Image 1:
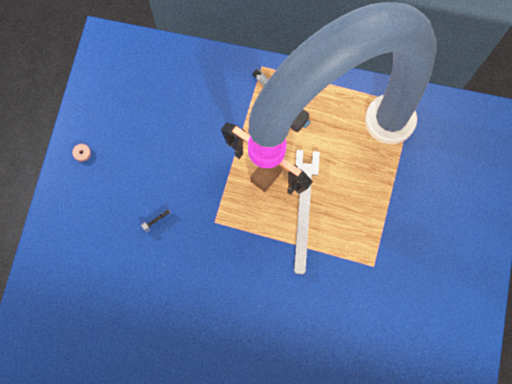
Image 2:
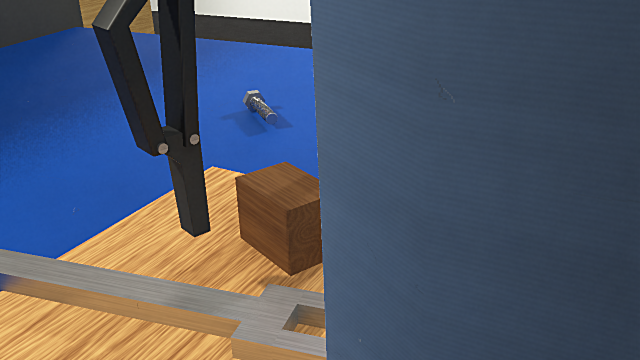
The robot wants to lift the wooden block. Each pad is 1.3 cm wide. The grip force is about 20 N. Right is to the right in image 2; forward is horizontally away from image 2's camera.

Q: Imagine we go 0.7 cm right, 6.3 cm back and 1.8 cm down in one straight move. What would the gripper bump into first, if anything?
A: Nothing
